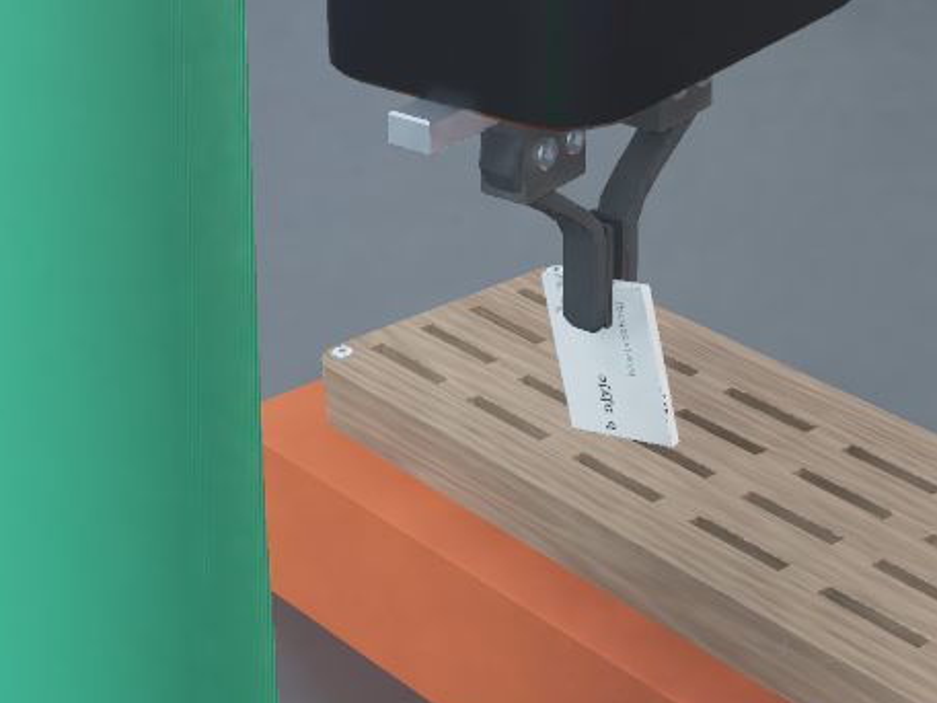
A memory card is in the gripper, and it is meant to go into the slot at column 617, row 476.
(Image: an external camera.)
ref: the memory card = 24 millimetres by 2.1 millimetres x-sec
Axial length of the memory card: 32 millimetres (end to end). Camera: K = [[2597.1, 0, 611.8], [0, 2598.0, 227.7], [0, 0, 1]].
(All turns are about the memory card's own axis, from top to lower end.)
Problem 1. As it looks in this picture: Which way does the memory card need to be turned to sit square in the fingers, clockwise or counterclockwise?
Counterclockwise
